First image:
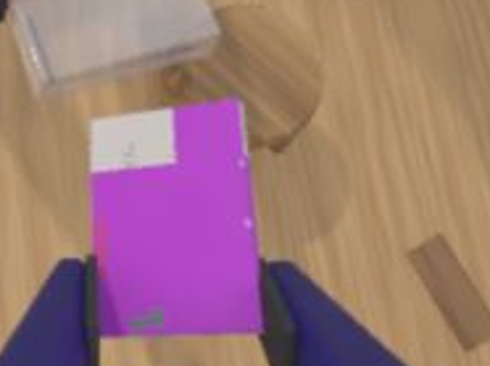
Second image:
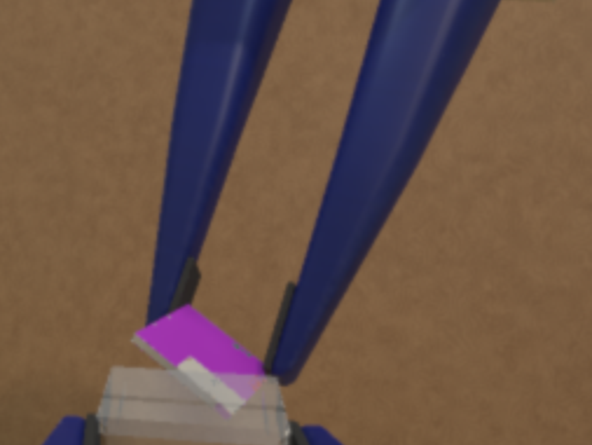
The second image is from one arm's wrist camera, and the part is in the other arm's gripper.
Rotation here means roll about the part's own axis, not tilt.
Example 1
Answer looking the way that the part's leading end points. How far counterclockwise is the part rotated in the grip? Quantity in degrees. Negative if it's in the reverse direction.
24
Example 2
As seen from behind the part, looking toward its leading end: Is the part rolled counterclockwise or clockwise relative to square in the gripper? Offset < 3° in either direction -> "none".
Counterclockwise
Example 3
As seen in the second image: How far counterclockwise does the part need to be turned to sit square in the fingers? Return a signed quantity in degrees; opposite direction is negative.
24
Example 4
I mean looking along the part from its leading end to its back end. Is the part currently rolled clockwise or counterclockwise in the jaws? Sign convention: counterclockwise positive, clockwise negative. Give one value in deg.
-24
